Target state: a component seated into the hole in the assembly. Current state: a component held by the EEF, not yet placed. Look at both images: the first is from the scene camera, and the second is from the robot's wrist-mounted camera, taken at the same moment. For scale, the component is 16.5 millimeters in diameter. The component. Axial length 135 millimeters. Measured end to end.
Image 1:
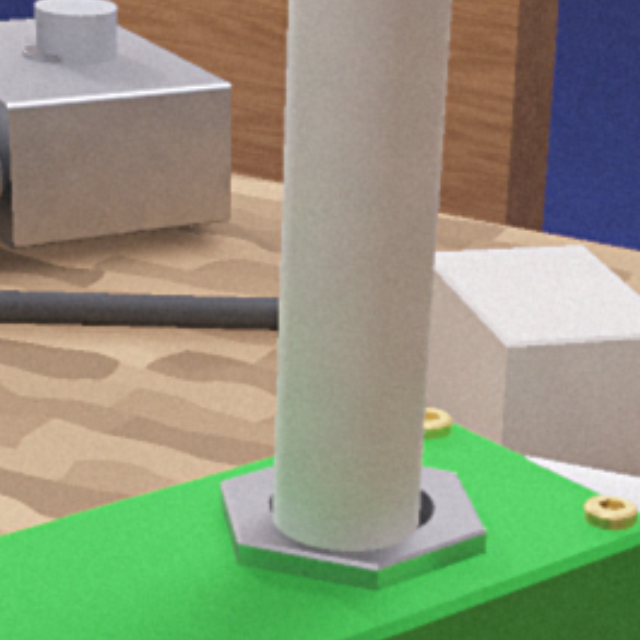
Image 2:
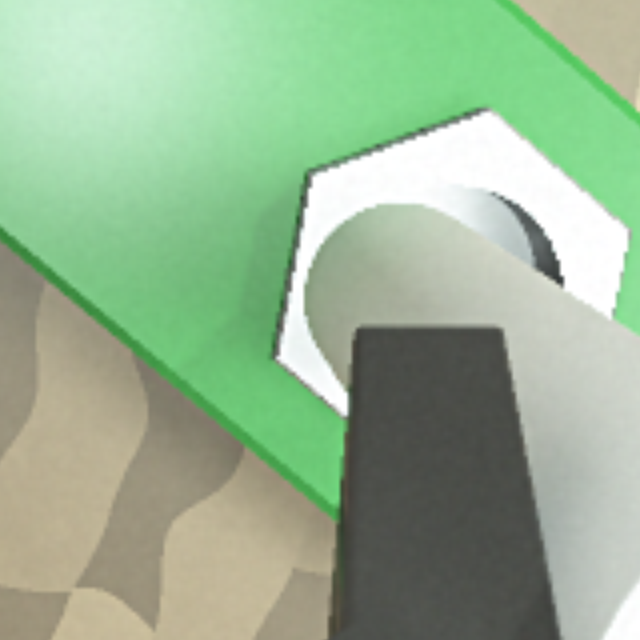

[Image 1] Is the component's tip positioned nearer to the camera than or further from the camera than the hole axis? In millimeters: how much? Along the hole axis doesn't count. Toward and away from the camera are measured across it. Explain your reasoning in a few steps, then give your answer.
Tip at (345, 518), hole at (352, 504)
Gap along the axis ≈ 0.3 mm
Pushed straight in, it lands at (345, 521)
Its miss has a component of 16.9 px nearer to the camera
Scale that way ≈ 3.66 px/mm
Offset = 16.9 / 3.66 = 4.6 mm
Answer: nearer, 4.6 mm
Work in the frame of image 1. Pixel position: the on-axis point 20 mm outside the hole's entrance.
(357, 343)
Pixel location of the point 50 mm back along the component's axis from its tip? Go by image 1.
(366, 87)
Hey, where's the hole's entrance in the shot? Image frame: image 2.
(452, 296)
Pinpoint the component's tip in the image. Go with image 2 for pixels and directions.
(399, 297)
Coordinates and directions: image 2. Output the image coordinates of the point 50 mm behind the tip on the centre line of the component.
(482, 382)
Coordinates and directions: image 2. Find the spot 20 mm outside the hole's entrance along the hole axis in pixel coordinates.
(487, 321)
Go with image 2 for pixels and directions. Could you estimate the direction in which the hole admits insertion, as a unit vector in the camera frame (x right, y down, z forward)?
[0.00, -0.17, 0.99]
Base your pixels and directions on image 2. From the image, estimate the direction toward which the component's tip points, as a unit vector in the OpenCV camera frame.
[0.01, -0.18, 0.98]
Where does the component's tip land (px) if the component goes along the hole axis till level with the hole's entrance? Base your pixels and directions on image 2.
(398, 297)
